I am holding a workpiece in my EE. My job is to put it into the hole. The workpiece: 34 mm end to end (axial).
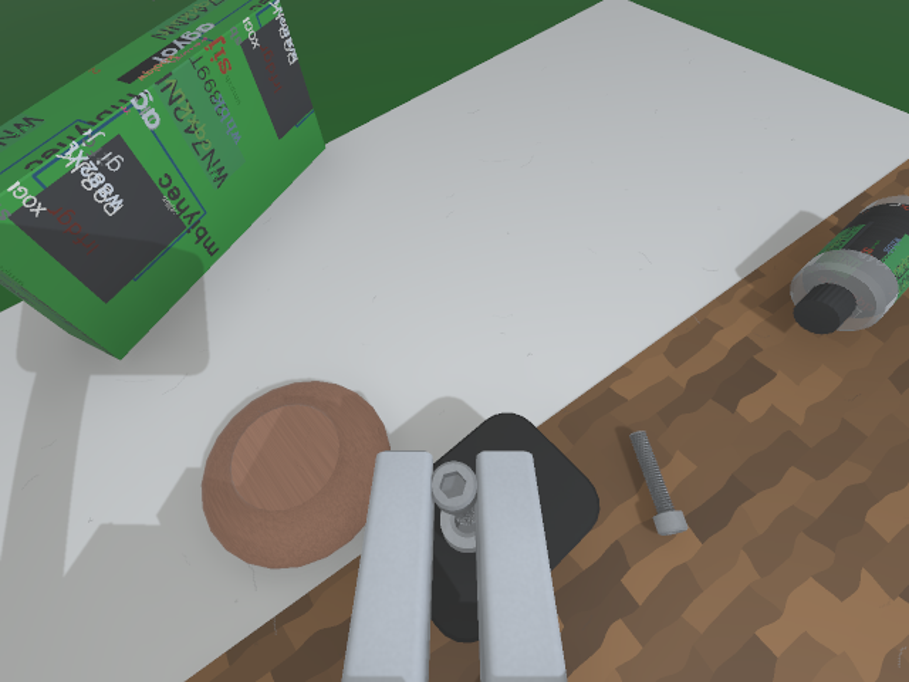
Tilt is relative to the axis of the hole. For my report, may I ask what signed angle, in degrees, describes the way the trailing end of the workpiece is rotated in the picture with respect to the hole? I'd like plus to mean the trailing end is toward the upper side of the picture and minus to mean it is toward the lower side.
-2°
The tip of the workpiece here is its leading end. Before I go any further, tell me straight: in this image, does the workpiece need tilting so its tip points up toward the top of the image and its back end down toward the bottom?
No
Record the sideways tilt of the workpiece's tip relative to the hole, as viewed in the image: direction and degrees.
Right, 3°
